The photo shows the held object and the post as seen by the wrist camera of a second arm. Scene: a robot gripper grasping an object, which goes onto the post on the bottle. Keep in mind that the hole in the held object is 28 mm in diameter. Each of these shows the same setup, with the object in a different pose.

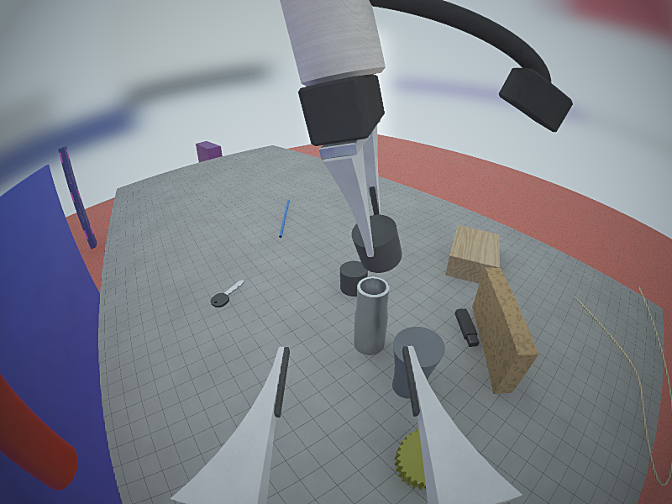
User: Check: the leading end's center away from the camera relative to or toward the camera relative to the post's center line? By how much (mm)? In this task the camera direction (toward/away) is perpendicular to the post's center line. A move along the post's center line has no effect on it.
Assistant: Away, 2.0 mm
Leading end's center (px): (381, 256)
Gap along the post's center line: 28.7 mm

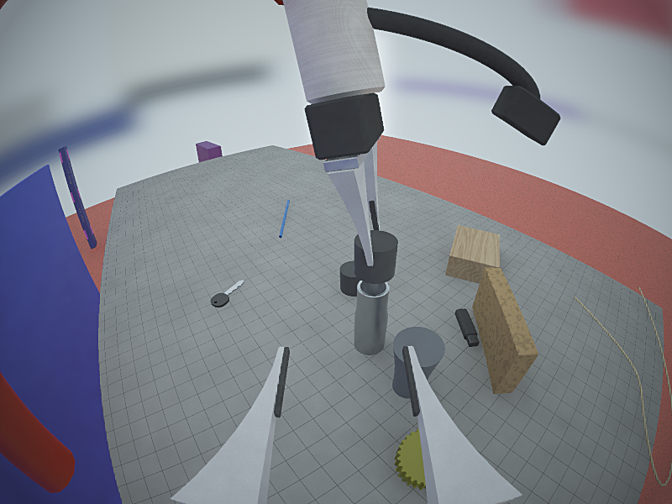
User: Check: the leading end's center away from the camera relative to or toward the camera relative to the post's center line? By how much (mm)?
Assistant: Toward, 0.1 mm
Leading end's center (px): (374, 271)
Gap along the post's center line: 15.1 mm

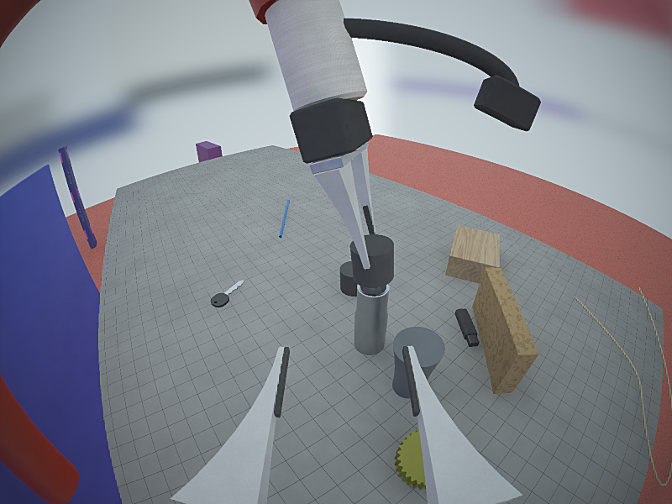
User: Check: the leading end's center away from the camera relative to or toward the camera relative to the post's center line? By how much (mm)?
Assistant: Toward, 2.1 mm
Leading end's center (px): (373, 275)
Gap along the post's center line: 12.4 mm

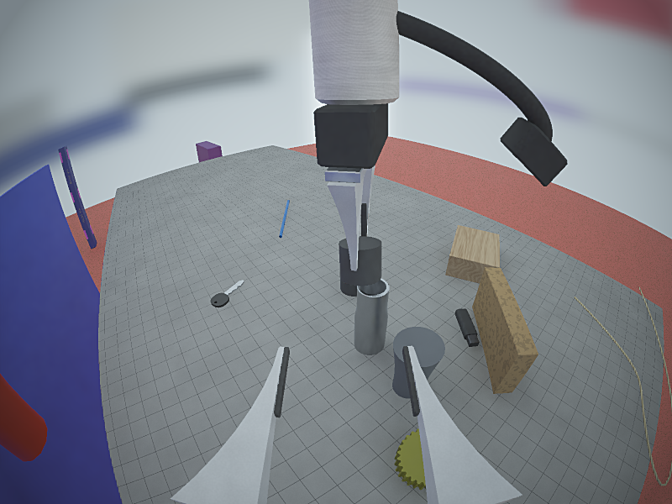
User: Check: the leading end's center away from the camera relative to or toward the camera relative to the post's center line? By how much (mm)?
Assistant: Toward, 3.7 mm
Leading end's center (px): (360, 276)
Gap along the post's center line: 12.1 mm

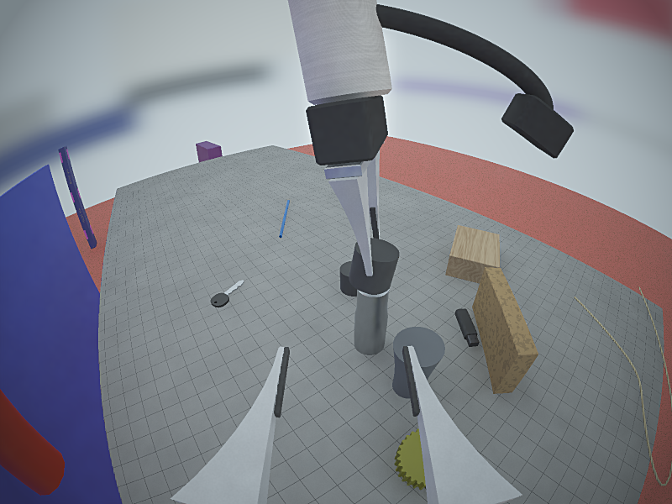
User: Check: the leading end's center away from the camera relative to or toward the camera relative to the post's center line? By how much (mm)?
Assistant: Toward, 11.2 mm
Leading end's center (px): (369, 280)
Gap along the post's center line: 14.1 mm

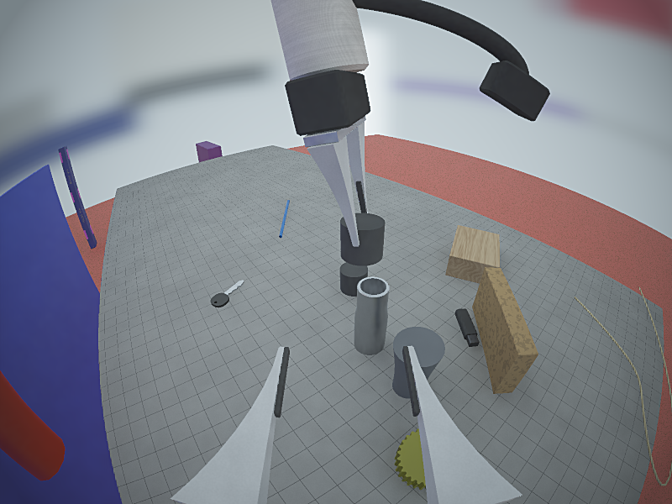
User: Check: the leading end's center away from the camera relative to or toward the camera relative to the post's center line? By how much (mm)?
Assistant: Away, 1.0 mm
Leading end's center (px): (361, 255)
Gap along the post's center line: 29.5 mm

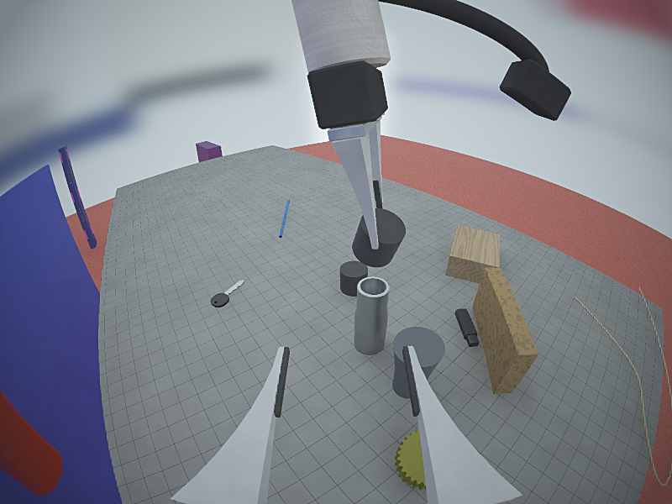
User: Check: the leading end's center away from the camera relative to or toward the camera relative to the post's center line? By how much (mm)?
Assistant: Away, 1.7 mm
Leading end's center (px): (372, 249)
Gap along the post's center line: 34.3 mm

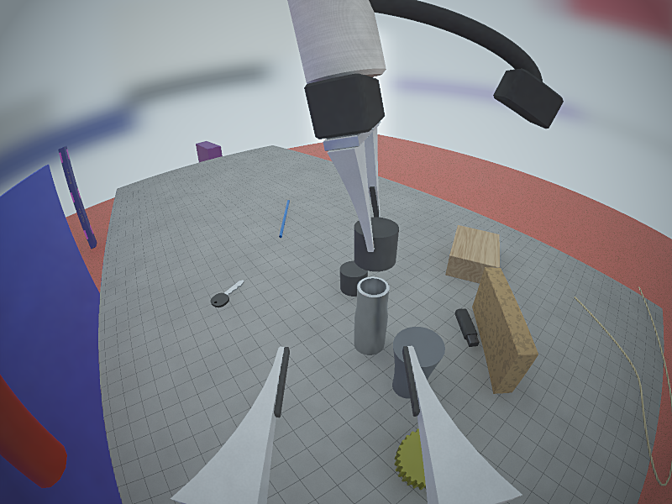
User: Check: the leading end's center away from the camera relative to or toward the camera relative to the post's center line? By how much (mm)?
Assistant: 0.0 mm
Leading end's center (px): (374, 259)
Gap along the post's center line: 26.5 mm
